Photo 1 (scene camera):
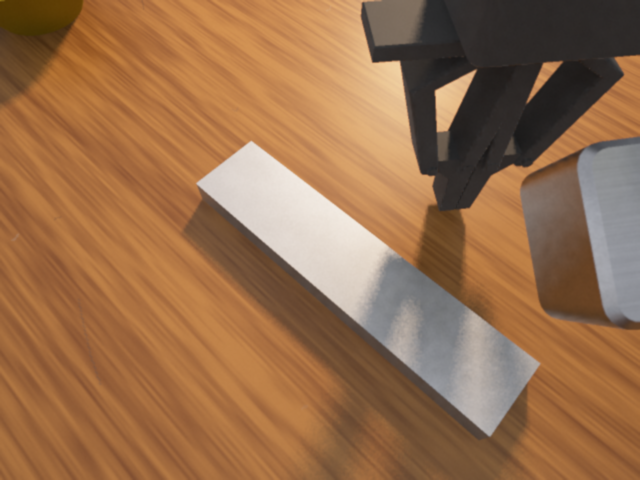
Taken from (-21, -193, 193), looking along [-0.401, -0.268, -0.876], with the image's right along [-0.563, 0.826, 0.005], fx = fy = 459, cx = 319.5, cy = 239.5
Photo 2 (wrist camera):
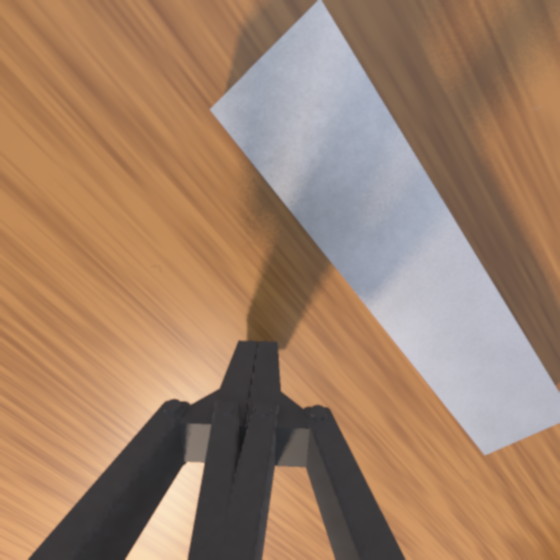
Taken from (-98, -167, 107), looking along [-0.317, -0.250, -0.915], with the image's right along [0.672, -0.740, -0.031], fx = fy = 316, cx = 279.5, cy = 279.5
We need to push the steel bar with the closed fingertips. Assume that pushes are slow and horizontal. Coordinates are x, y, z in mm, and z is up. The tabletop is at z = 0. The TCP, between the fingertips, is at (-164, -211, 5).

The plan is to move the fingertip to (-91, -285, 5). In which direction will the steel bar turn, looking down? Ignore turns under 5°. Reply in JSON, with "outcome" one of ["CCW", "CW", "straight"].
{"outcome": "CCW"}

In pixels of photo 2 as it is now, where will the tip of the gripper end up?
(529, 353)

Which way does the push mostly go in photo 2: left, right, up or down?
right

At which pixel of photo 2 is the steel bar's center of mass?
(418, 283)

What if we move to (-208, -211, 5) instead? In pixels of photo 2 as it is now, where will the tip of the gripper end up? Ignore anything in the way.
(192, 417)
